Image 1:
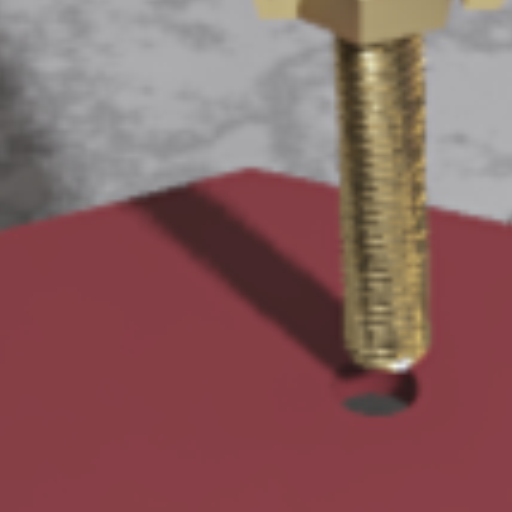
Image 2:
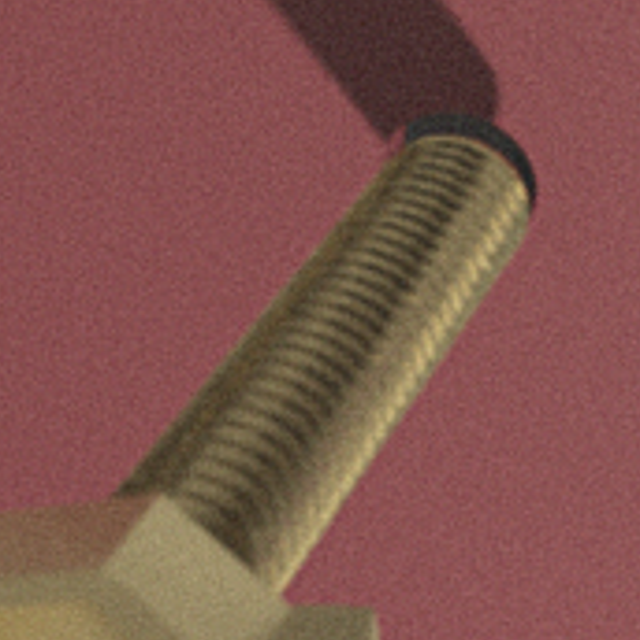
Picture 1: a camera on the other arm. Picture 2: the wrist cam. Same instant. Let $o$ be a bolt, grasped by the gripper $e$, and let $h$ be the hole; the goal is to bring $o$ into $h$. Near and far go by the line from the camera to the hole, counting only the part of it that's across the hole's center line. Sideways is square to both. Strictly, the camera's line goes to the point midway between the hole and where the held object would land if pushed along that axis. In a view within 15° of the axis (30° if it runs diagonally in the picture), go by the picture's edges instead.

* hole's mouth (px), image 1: [375, 386]
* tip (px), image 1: [387, 344]
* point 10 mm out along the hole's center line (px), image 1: [379, 320]
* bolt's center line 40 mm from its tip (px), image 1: [378, 55]
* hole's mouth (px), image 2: [458, 181]
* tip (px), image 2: [457, 198]
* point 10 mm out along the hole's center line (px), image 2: [415, 253]
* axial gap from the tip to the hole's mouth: 5.2 mm
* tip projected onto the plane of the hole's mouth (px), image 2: [478, 163]
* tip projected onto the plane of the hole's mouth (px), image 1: [385, 377]

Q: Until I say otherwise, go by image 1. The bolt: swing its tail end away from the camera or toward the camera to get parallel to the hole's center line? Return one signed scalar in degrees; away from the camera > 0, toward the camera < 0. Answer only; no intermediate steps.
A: 1

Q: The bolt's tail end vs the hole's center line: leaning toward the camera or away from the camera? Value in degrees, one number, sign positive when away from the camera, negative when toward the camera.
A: -1

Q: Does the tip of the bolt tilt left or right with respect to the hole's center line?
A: right

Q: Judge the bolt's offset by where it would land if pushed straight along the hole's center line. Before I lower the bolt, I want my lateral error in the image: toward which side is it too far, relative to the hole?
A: The right.

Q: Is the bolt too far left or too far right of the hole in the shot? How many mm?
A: Right, 1.2 mm

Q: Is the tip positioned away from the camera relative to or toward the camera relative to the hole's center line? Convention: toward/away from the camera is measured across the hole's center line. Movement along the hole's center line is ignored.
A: away

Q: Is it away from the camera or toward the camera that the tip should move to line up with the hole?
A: toward

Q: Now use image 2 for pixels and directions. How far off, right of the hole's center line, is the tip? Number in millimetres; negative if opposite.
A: 0.5
